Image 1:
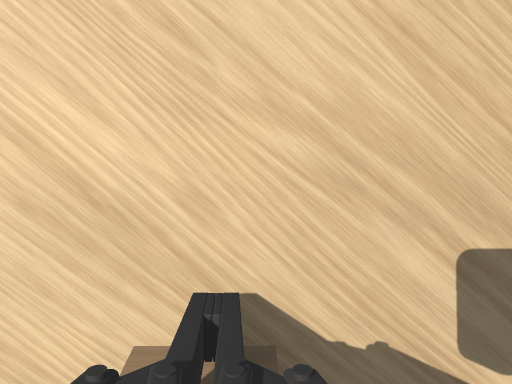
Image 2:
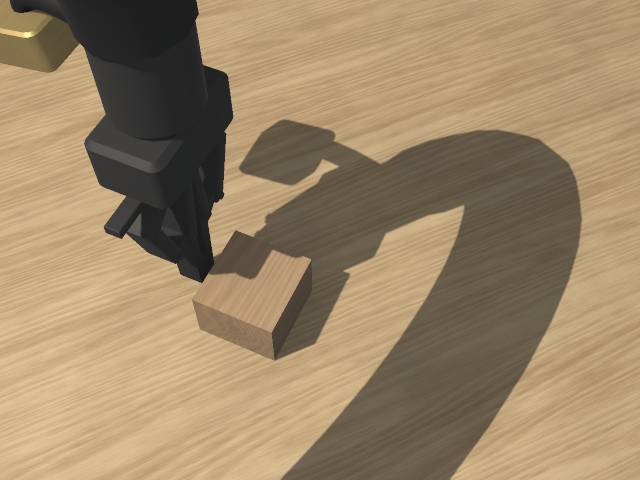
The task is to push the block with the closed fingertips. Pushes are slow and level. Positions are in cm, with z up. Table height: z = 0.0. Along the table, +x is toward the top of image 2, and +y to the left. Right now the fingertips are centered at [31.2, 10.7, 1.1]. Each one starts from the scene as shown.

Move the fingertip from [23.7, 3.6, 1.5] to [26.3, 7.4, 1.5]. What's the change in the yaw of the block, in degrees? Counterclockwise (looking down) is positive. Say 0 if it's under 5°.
-26

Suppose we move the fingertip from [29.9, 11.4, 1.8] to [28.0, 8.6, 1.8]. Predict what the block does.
It slides, and turns counterclockwise by about 15° (seen from above).

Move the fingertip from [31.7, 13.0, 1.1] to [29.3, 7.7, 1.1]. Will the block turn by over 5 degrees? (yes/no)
no

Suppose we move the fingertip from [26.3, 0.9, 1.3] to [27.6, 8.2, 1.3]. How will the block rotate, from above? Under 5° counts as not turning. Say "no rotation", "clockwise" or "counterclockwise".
clockwise

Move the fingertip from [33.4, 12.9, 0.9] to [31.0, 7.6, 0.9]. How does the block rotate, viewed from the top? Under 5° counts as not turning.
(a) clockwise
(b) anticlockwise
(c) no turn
a

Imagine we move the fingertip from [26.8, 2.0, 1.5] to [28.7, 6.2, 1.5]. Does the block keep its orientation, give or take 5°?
Yes.
